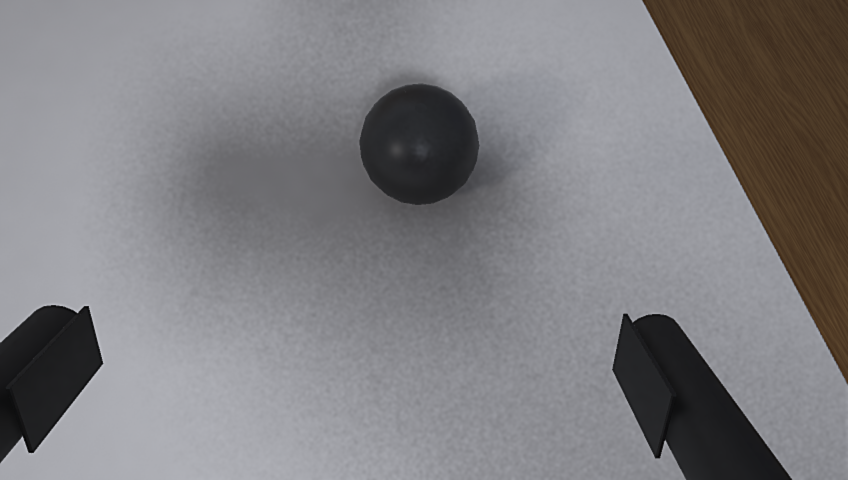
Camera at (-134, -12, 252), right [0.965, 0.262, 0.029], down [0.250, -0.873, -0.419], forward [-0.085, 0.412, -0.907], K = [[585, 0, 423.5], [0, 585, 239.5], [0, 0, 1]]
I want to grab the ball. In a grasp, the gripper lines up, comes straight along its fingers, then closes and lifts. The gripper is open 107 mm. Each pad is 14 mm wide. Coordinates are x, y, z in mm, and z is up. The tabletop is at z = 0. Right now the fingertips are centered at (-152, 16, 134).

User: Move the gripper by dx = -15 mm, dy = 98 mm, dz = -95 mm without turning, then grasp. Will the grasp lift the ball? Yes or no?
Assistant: No
